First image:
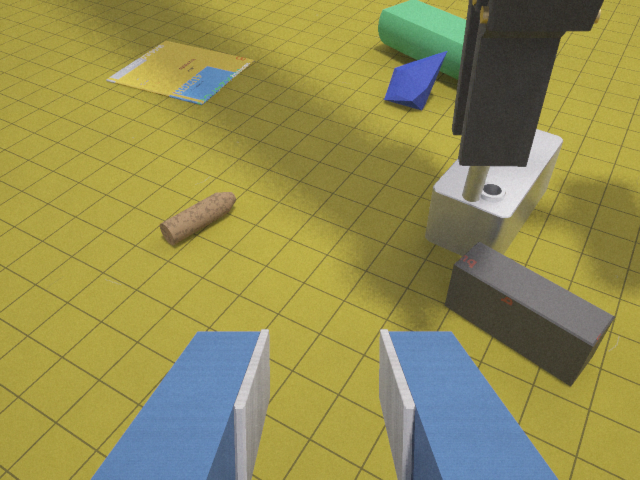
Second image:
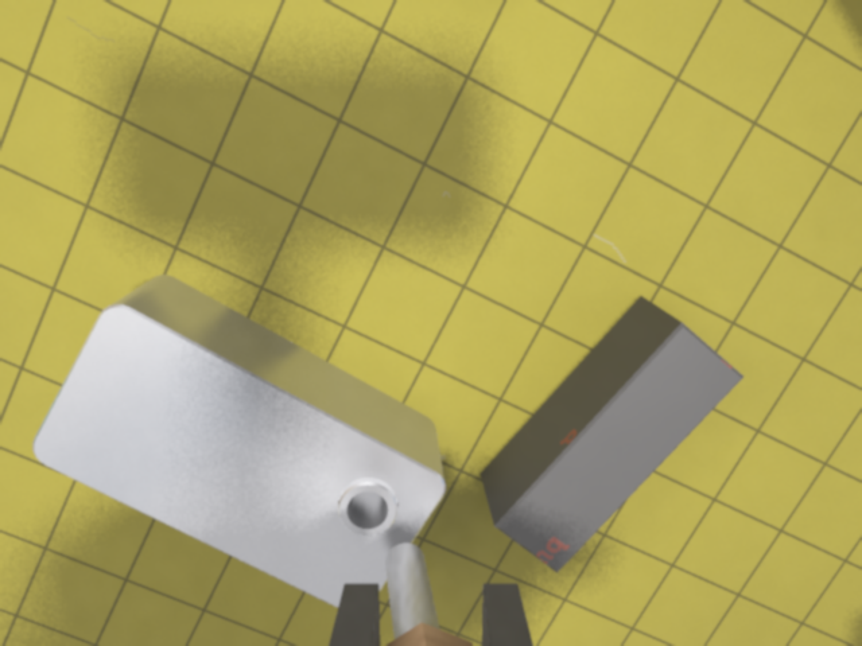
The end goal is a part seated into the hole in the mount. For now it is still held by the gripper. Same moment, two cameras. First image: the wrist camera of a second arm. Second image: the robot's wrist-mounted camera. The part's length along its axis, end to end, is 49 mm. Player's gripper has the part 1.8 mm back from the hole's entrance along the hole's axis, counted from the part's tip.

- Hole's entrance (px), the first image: (492, 189)
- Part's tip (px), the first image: (471, 195)
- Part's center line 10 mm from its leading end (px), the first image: (476, 177)
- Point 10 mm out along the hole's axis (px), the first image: (497, 170)
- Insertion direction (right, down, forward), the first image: [0.00, 0.72, 0.69]
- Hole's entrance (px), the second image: (367, 510)
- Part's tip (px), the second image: (404, 560)
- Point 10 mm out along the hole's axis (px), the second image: (366, 537)
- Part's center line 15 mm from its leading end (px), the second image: (412, 606)
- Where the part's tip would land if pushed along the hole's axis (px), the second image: (404, 555)
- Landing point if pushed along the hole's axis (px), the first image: (470, 199)
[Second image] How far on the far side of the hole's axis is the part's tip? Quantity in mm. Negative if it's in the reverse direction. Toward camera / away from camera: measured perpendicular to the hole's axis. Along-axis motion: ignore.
10
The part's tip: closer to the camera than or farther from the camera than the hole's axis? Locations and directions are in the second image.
Farther
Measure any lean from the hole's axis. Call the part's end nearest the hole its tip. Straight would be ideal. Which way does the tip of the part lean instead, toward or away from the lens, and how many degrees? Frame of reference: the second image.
Away from the lens, 2°
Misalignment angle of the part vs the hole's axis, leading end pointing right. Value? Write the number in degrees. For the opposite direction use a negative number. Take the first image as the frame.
-2
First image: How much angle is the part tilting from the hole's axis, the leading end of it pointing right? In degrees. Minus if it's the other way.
-2
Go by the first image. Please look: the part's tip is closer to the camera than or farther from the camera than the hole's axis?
Closer
